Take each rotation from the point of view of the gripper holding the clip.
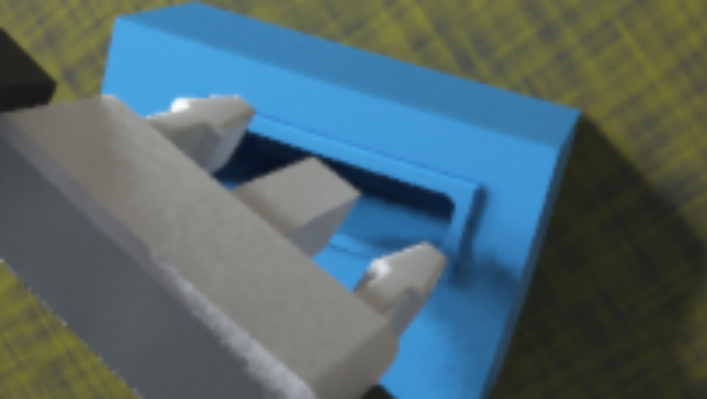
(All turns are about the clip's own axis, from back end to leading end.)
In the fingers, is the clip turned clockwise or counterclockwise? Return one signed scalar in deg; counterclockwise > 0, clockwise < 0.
5
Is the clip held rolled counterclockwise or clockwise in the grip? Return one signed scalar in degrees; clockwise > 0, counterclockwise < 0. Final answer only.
-5
